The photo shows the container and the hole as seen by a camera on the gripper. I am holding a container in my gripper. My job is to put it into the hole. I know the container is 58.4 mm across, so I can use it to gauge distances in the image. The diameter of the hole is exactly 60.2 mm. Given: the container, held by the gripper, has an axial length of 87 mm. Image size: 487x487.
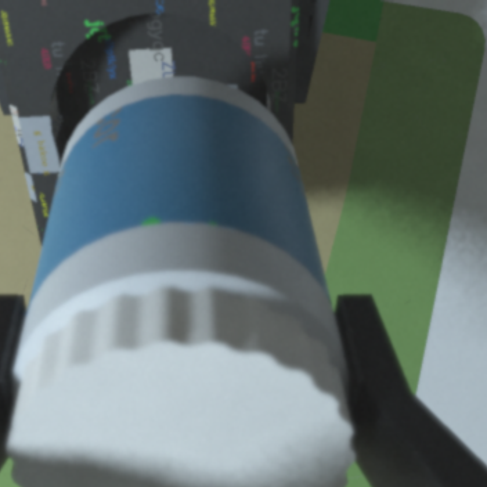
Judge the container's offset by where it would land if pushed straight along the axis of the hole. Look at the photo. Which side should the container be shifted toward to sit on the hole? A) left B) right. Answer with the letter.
A
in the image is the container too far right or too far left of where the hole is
too far right
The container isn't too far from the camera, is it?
Yes, it is.
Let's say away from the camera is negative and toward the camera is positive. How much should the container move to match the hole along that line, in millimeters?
+2 mm
